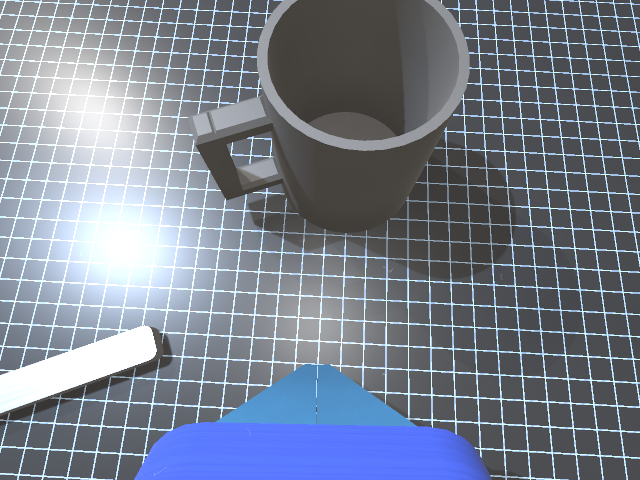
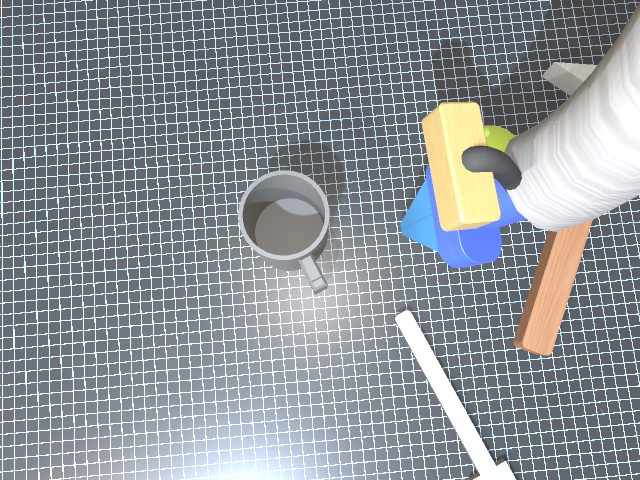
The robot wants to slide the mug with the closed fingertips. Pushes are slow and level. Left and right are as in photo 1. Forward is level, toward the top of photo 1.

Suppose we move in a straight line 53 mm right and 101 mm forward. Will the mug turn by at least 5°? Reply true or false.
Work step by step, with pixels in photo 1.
The push goes from (317, 368) to (427, 150).
In photo 1, it goes mostly up.
The center of mass is at (338, 136). Projected to the push's height, it's at (336, 153).
The push's line passes right of the center of mass.
Pushing up, right of the center of mass, turns it counterclockwise.
Answer: true
